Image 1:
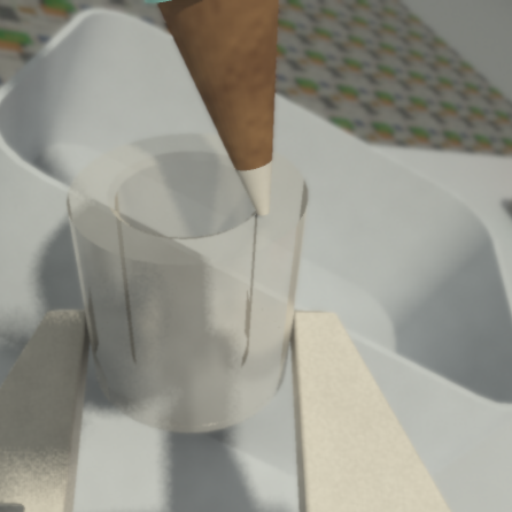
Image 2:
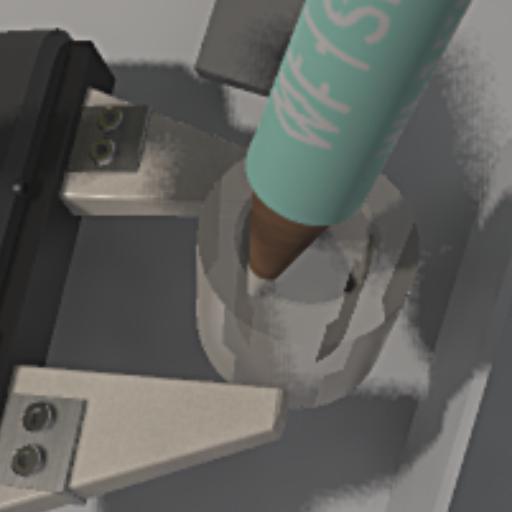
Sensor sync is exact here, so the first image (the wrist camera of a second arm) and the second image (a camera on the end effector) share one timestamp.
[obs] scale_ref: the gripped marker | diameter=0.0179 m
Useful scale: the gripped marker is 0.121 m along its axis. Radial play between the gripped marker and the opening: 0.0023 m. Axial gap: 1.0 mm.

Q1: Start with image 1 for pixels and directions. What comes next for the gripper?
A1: Tilt the gripped marker's rear end 13.7° right and 9.8° towards the camera, pivoting on its leading end. Move the gripped marker 11.6 mm left and 7.6 mm away from the camera. Then push it straight in.
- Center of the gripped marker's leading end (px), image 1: (263, 212)
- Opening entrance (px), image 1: (186, 190)
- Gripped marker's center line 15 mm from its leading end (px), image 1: (242, 109)
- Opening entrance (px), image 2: (307, 238)
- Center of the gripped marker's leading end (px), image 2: (253, 291)
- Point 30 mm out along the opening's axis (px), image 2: (327, 153)
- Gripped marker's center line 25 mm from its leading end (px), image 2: (295, 199)
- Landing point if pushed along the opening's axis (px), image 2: (252, 294)
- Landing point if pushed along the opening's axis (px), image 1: (263, 218)
